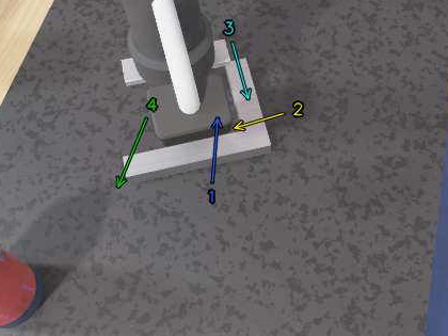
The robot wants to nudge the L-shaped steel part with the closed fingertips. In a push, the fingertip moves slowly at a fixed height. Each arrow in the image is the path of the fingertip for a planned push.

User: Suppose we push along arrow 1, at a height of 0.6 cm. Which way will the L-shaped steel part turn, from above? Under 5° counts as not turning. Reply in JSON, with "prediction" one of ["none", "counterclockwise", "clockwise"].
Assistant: {"prediction": "none"}
